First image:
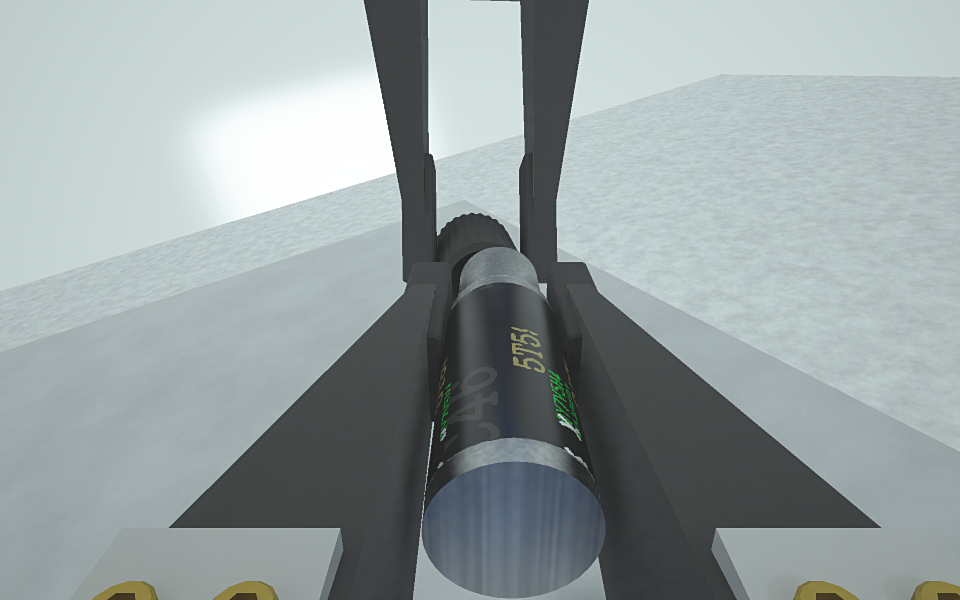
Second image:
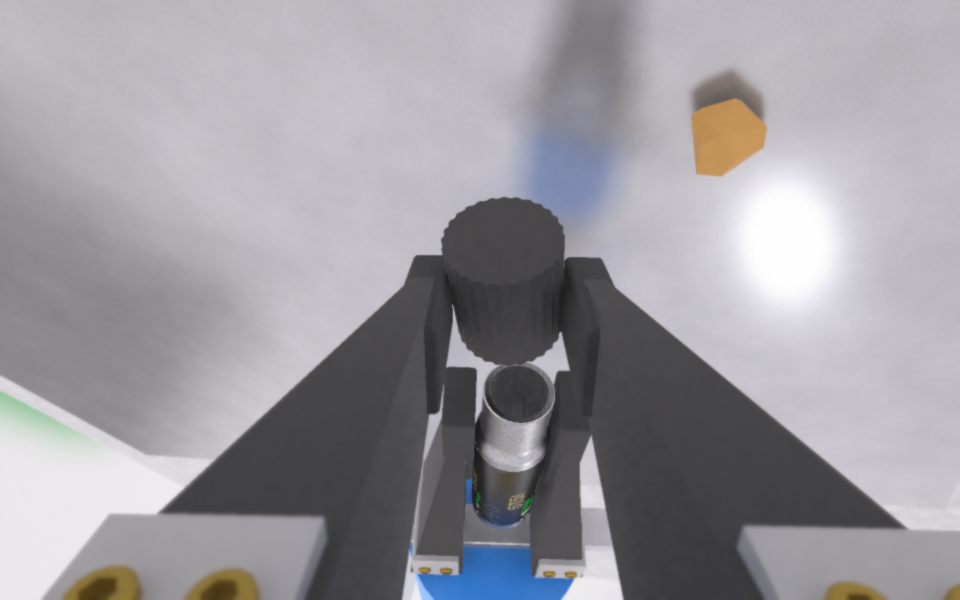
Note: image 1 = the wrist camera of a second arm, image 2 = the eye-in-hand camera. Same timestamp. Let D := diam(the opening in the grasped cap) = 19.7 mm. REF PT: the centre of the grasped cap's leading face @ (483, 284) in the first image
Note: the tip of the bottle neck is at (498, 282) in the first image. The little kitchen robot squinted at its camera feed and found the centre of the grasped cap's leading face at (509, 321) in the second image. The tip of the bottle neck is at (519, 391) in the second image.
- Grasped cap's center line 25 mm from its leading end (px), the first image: (474, 253)
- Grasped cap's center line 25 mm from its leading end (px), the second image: (503, 248)
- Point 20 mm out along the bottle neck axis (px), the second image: (526, 346)
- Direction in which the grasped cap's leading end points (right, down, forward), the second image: [0.09, 0.63, 0.77]
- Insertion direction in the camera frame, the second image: [-0.03, 0.62, 0.78]
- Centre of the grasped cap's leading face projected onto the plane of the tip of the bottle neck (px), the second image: (505, 363)
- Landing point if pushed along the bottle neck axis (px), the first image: (483, 313)
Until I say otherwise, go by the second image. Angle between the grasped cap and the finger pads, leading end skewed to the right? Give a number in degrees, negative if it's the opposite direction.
5
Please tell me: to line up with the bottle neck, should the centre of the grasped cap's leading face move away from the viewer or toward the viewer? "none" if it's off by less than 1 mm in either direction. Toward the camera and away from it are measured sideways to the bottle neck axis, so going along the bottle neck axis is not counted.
Toward
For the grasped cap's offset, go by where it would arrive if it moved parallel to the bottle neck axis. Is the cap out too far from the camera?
Yes
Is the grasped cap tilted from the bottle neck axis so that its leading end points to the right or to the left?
Right
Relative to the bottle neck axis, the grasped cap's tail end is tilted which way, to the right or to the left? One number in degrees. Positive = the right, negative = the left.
-7
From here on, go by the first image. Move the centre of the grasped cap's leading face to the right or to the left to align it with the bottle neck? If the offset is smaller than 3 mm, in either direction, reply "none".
Right
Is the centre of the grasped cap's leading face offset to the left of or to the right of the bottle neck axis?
Left
